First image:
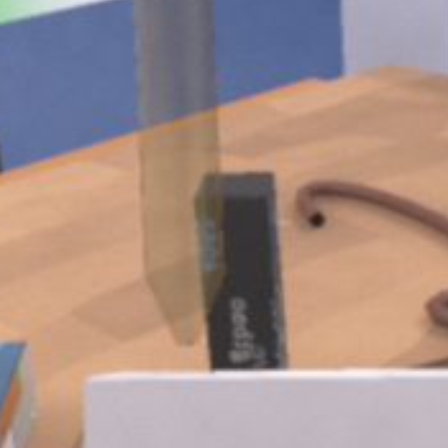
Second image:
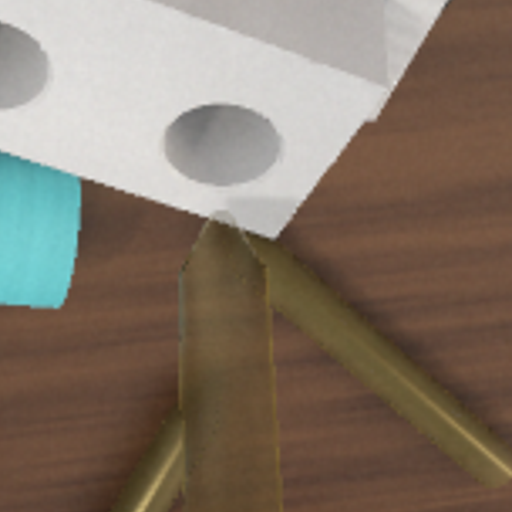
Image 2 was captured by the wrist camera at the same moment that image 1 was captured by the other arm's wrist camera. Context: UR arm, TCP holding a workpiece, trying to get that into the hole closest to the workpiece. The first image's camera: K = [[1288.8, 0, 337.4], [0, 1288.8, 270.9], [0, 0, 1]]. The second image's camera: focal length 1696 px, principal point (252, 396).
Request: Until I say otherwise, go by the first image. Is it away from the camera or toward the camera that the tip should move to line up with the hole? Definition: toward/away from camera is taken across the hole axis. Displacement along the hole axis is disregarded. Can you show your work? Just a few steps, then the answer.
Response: The first image: tip at (187, 345), hole at (208, 373)
The second image: tip at (220, 217), hole at (221, 149)
Let g be the gap along the axis, d the offset away from the first image's camera, and s the offset to the right in the first image
s ≈ -2.7 mm
In the first image it looks 3.7 mm out along the axis: 1.0 g + 0.02 d = 3.7
In the second image it looks 7.9 mm out along the axis: 0.73 g + 0.65 d - 0.24 s = 7.9
Solving: g = 3.6 mm, d = 7.2 mm
Final answer: Toward
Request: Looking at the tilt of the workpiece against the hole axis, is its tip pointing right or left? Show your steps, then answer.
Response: Tip at (187, 345)
30 mm back along its center line: (178, 117)
If it were straight, that would be at (186, 118)
The difference has a component of 8.4 px left
At about 7.63 px/mm, that's 8.4 / 7.63 = 1.1 mm
Its back end leans asin(1.1 / 30) = 2° that way, so its tip points right
Final answer: Right
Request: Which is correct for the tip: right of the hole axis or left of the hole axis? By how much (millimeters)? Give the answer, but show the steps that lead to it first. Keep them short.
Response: Tip at (187, 345), hole at (208, 373)
Gap along the axis ≈ 3.6 mm
Pushed straight in, it lands at (187, 372)
Its miss has a component of 21.1 px left
Scale that way ≈ 7.85 px/mm
Offset = 21.1 / 7.85 = 2.7 mm
Final answer: Left, 2.7 mm
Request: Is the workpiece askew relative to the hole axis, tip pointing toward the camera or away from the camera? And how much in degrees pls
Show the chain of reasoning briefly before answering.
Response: Tip at (187, 345)
30 mm back along its center line: (178, 117)
If it were straight, that would be at (186, 118)
The difference has a component of 1.0 px toward the camera
At about 1.36 px/mm, that's 1.0 / 1.36 = 0.7 mm
Its back end leans asin(0.7 / 30) = 1° that way, so its tip points away from the camera
Final answer: Away, 1°
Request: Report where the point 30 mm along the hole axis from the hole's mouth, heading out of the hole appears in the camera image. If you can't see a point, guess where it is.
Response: (207, 136)
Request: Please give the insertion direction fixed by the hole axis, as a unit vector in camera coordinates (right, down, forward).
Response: [0.01, 1.00, -0.06]
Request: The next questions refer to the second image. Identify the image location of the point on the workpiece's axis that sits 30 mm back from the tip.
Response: (229, 427)
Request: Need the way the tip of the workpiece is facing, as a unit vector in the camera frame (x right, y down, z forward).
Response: [-0.04, -0.81, 0.59]
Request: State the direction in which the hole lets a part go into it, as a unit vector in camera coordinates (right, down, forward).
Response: [0.00, -0.82, 0.58]
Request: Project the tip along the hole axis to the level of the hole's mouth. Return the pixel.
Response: (221, 194)
